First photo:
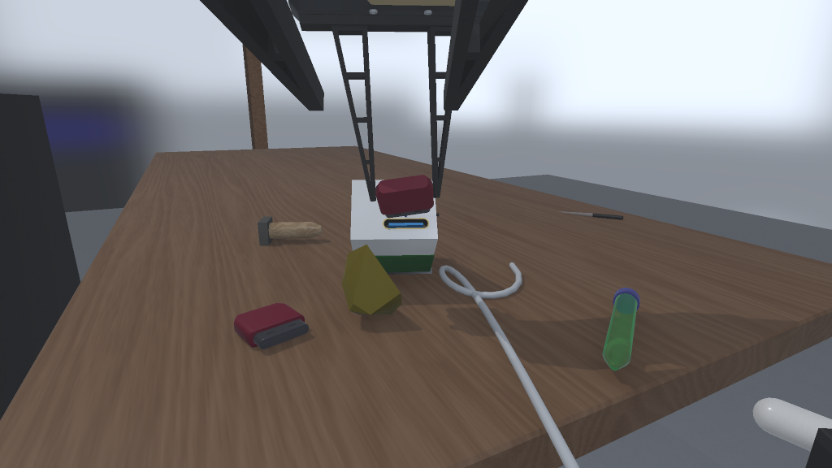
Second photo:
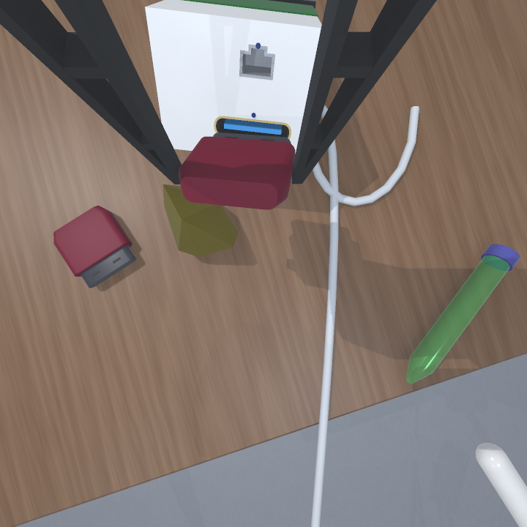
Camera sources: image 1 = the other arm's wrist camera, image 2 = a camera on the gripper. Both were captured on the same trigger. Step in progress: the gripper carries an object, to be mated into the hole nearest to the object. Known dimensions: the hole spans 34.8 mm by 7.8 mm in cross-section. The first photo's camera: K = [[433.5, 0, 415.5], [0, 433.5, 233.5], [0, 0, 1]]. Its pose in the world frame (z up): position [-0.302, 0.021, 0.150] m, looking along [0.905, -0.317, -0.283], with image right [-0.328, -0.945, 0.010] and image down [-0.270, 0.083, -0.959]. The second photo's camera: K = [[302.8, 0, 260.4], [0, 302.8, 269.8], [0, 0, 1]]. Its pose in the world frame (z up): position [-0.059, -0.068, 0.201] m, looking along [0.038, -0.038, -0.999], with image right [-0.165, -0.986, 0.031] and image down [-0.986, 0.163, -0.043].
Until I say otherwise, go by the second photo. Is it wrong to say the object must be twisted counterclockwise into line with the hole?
Yes
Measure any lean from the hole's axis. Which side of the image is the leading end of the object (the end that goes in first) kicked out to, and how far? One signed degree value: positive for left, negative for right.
-7°
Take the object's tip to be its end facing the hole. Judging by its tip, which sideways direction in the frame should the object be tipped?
Left
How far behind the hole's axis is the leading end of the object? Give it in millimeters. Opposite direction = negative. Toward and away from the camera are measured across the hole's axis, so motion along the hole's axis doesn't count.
-1.6
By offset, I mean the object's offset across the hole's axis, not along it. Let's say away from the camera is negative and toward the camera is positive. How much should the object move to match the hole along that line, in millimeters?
-1.6 mm
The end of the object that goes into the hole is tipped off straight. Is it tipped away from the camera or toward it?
toward
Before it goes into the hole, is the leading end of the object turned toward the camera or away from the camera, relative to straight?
toward
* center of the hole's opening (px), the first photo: (406,223)
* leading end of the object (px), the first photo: (407,211)
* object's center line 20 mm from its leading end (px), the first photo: (405,198)
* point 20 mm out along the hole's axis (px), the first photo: (407,211)
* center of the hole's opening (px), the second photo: (252,130)
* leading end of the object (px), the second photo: (251,143)
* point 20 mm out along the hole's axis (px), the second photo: (249,148)
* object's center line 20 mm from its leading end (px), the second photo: (241,165)
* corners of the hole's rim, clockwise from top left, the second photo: (216,117), (290,125), (287,142), (216,134)
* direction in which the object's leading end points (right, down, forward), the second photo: [0.17, -0.71, 0.68]
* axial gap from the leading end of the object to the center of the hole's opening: 17.8 mm
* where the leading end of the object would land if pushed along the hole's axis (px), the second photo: (254,126)
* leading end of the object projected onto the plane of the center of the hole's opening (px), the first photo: (406,221)
